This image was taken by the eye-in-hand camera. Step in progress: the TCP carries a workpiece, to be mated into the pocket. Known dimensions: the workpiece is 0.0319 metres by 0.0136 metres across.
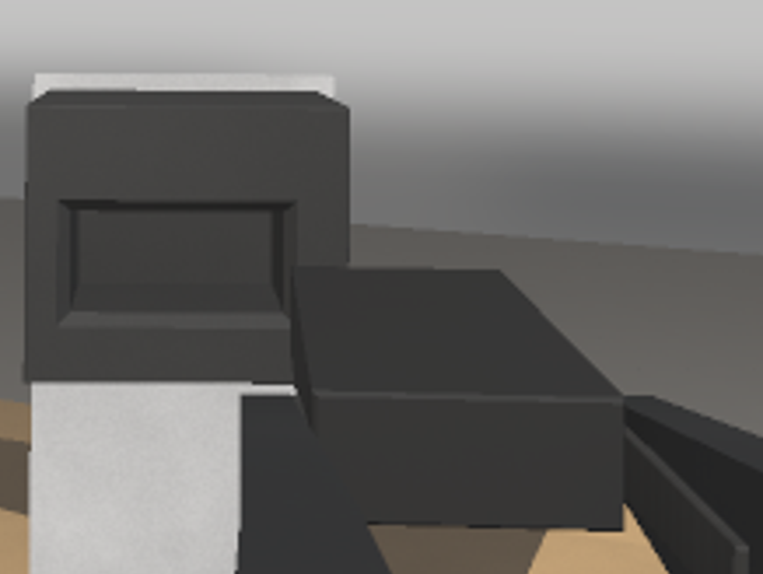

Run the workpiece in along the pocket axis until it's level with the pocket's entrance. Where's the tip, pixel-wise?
(385, 299)
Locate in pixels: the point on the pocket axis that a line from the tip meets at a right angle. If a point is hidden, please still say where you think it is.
(177, 274)
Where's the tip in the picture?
(394, 311)
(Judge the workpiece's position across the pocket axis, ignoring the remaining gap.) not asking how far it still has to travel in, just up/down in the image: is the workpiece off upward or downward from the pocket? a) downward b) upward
a
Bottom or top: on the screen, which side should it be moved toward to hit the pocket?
top
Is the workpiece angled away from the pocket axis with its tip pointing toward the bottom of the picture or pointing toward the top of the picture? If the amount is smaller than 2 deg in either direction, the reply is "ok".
ok
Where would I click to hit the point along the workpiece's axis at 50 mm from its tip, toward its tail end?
(441, 406)
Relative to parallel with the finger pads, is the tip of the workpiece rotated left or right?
right
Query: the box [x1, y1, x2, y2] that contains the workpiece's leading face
[293, 268, 496, 355]
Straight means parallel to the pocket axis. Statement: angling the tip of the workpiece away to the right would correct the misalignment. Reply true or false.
false
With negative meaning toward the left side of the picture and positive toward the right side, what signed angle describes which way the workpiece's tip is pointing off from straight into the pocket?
+3.7°
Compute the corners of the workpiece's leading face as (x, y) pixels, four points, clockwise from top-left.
(294, 268), (496, 272), (496, 355), (293, 350)
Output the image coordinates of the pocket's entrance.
(177, 264)
